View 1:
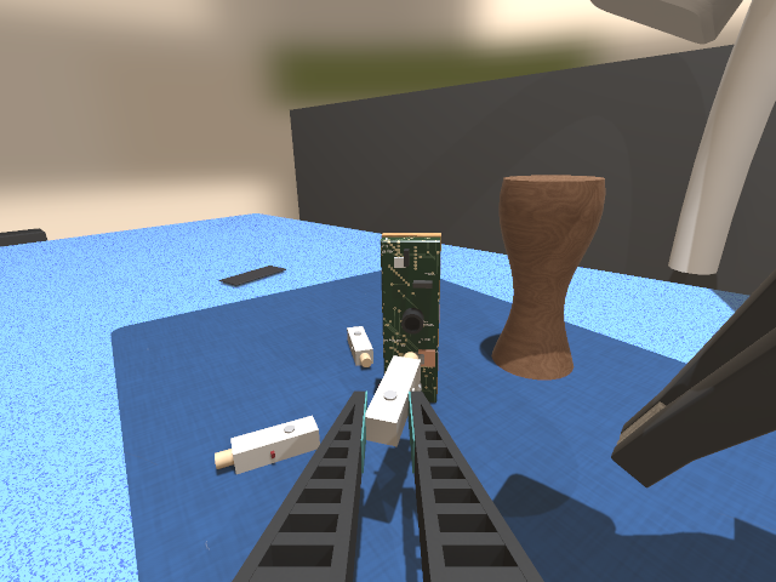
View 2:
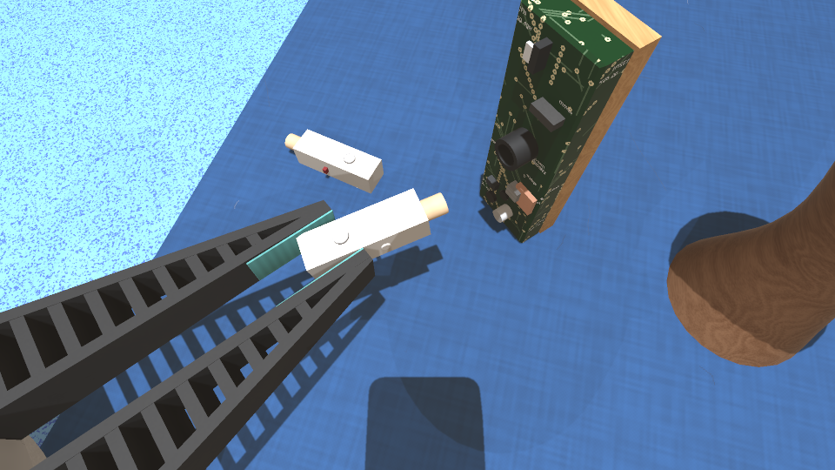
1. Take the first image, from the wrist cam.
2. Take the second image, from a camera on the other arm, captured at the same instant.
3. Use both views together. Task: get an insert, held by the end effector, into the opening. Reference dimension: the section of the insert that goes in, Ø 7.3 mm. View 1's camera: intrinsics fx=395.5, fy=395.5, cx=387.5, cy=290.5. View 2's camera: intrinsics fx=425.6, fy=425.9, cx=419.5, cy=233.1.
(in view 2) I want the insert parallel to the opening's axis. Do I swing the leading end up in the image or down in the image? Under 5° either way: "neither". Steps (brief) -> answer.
Leading end at (444,202)
30 mm back along its center line: (359,237)
If it were straight, that would be at (365,248)
The difference has a component of 12.2 px up in the image
At about 3.15 px/mm, that's 12.2 / 3.15 = 3.9 mm
Its back end leans asin(3.9 / 30) = 7° that way, so its leading end points down in the image
Answer: Up
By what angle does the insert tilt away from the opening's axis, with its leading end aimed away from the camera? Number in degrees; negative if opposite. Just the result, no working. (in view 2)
-10
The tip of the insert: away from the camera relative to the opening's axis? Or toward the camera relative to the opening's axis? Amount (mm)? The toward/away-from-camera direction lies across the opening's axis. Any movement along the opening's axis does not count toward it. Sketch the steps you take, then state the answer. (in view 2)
View 2: leading end at (444,202), opening at (505,155)
View 1: leading end at (411,358), opening at (412,324)
Let g be the gap along the axis, d the offset away from view 2's camera, and s the offset downward in view 2
s ≈ 3.4 mm
In view 2 it looks 24.3 mm out along the axis: 0.88 g + 0.48 d - 0.01 s = 24.3
In view 1 it looks 16.0 mm out along the axis: 0.41 g + 0.86 d + 0.31 s = 16.0
Solving: g = 24.6 mm, d = 5.7 mm
Answer: Away, 5.7 mm
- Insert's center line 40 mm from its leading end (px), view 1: (386,416)
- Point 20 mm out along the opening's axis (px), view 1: (410,341)
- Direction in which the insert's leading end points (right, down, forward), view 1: [0.29, -0.41, 0.87]
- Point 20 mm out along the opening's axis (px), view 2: (455,183)
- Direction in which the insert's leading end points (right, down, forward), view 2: [0.92, -0.38, 0.07]
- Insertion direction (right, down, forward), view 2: [0.84, -0.49, 0.24]
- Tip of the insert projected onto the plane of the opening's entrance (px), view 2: (503,168)
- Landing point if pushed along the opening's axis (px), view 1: (413,335)
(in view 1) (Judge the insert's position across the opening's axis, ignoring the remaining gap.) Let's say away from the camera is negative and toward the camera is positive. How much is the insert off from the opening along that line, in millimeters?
-6.4 mm
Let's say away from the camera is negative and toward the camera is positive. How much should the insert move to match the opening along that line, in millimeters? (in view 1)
+6.4 mm
